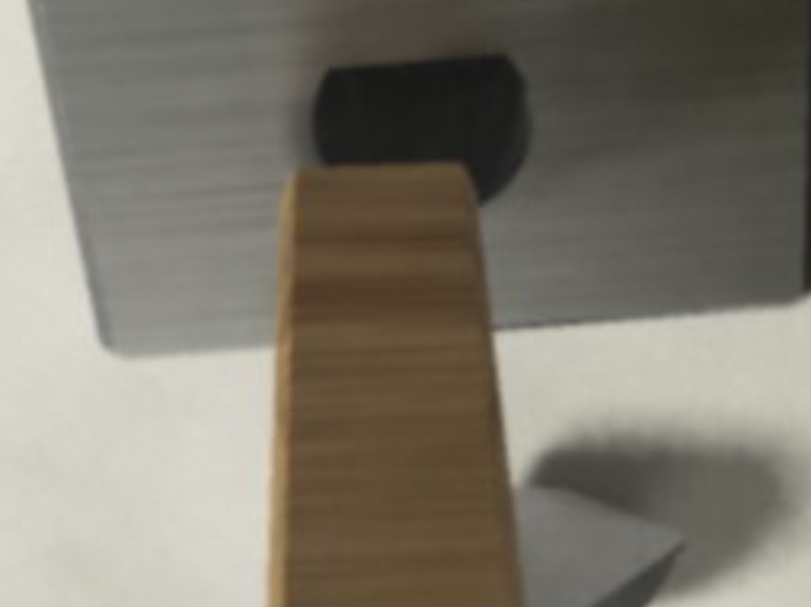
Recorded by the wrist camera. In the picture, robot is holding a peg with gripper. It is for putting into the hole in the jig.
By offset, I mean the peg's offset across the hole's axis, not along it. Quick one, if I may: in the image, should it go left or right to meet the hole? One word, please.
right
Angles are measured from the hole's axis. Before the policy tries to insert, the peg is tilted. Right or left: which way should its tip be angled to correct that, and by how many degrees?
Right, 2 degrees
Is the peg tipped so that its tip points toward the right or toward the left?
Its tip points toward the left.
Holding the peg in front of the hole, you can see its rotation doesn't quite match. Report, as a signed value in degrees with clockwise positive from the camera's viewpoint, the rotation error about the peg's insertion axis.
+4 degrees
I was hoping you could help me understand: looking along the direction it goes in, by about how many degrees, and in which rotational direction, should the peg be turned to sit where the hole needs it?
4° counterclockwise
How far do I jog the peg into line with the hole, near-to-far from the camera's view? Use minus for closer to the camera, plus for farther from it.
-5 mm
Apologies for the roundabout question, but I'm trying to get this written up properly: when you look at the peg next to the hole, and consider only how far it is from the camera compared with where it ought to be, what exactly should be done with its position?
Move it closer to the camera
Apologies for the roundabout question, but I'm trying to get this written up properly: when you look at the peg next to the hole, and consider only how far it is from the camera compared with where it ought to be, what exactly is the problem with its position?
It's too far from the camera
